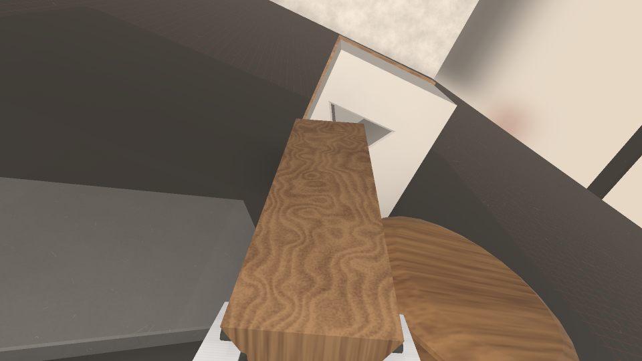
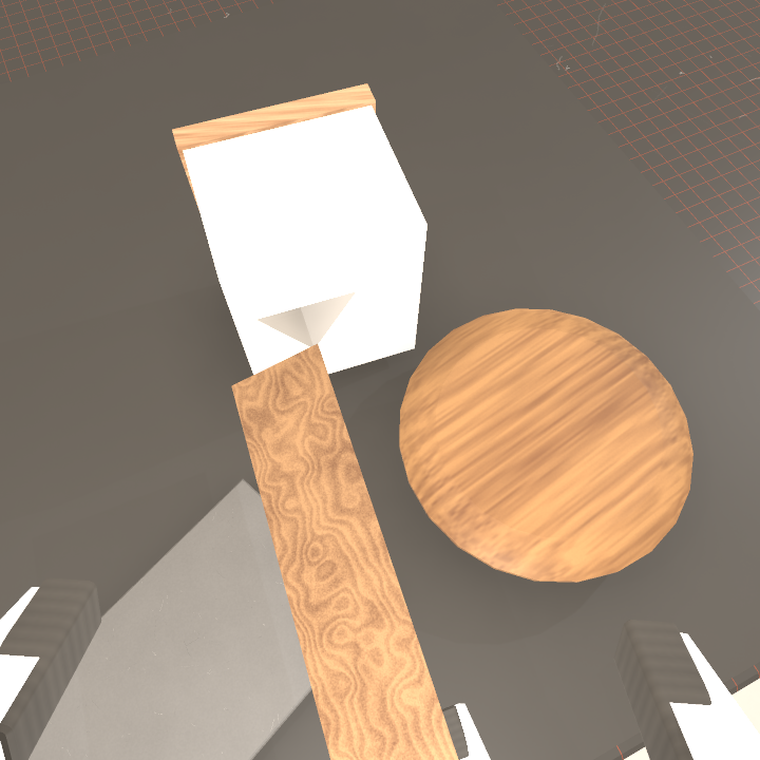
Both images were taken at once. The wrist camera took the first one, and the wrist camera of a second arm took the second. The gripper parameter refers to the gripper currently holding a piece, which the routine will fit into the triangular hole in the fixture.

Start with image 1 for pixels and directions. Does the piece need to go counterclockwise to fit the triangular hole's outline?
No
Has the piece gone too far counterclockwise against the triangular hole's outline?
Yes
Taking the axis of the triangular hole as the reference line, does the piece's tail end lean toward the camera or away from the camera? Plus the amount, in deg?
0°
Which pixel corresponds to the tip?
(328, 139)
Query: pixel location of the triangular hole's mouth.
(353, 135)
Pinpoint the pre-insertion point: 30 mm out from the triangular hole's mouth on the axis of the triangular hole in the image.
(355, 155)
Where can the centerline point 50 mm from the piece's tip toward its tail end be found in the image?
(324, 183)
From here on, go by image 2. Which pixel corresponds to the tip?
(287, 374)
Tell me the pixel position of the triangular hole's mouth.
(310, 322)
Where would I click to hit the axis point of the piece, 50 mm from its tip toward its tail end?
(327, 505)
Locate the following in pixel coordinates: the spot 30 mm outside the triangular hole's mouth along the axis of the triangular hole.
(334, 393)
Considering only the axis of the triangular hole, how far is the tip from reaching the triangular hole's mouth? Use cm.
1.6 cm
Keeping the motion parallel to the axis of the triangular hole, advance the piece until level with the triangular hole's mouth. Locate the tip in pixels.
(275, 336)
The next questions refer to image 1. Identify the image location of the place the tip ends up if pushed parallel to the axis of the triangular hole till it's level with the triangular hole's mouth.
(329, 129)
